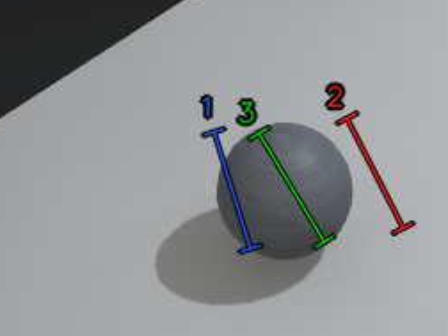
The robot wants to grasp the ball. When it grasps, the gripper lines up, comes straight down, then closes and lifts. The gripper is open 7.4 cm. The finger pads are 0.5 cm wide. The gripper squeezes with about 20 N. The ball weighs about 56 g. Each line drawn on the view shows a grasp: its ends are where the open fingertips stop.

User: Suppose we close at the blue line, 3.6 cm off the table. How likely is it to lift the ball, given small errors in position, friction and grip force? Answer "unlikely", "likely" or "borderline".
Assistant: unlikely
